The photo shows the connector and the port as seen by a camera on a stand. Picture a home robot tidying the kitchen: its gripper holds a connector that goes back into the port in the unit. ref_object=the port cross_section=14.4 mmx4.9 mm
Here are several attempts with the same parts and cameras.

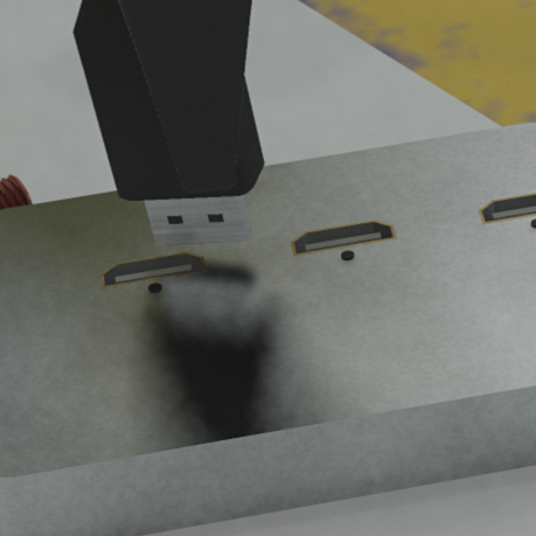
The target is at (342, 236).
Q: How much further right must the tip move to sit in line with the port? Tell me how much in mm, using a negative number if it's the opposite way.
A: 19.7

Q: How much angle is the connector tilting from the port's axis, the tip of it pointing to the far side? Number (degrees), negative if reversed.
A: -4
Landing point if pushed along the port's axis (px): (209, 253)
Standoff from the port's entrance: 3.1 mm

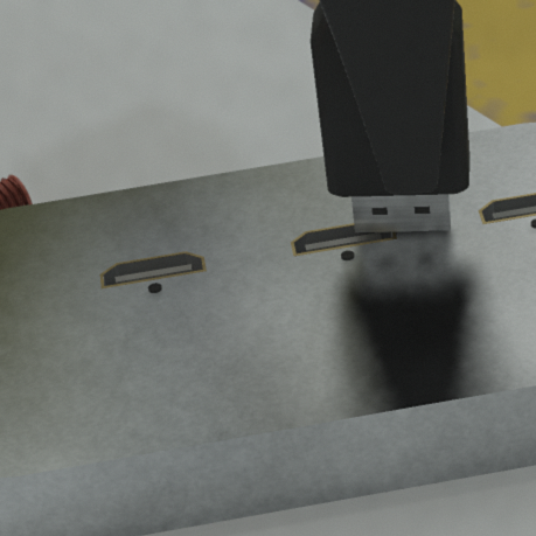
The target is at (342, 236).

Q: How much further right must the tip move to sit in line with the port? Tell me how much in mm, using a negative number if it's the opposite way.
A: -9.1

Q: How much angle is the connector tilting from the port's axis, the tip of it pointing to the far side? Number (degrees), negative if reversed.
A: 7
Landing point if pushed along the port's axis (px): (403, 225)
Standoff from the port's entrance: 0.6 mm
